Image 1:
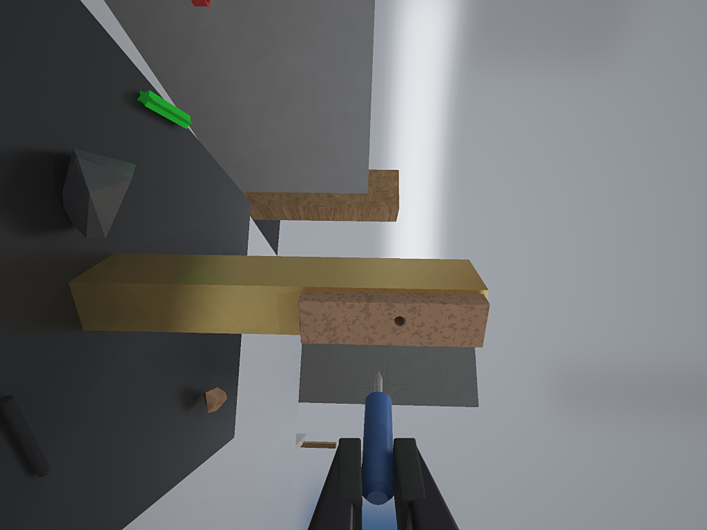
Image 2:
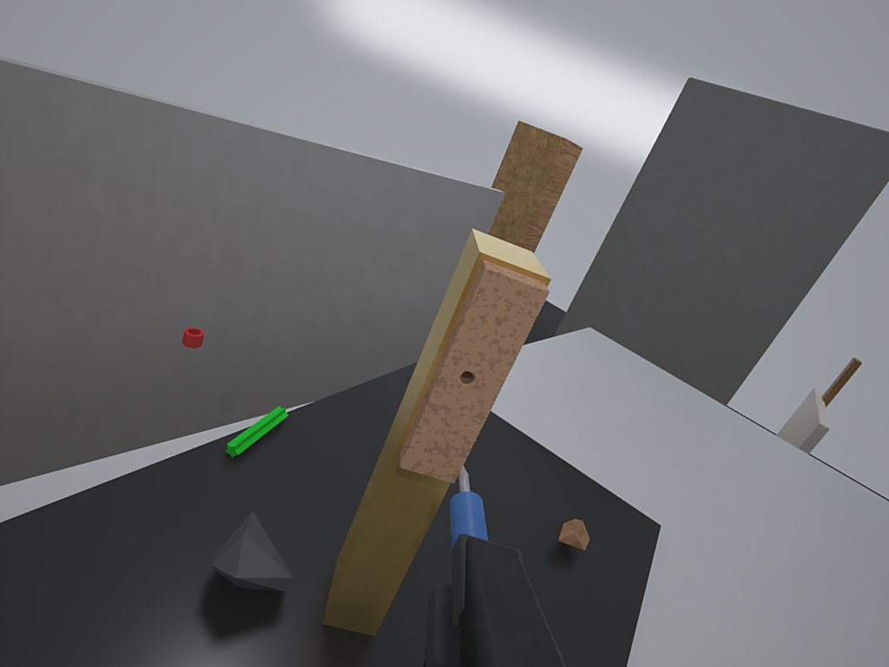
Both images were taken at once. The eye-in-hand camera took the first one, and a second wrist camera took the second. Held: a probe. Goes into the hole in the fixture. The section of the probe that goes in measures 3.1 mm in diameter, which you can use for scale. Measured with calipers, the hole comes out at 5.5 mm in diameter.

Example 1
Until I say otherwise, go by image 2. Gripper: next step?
Swing the probe's back end 3° toward the viewer, pivoting on its tip. Move the probe 4.5 mm to the right and 10.8 mm toward the viewer. Then push it straight in.
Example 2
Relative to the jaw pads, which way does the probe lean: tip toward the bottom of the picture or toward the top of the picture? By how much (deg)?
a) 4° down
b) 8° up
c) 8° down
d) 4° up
d
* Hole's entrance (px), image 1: (399,321)
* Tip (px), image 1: (378,371)
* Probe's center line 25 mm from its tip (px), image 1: (378,418)
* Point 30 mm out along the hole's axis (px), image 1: (404,358)
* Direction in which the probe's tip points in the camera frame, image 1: [0.07, -0.43, 0.90]
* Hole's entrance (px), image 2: (467,378)
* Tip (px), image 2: (462,465)
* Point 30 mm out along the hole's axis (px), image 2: (472,422)
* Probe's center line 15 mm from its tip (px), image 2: (465,499)
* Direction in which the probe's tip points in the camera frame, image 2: [-0.03, -0.45, 0.89]
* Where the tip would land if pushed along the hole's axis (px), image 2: (457,402)
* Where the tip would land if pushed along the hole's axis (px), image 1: (376,322)
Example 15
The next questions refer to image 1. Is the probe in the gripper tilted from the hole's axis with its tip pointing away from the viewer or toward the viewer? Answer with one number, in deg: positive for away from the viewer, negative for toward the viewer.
-2
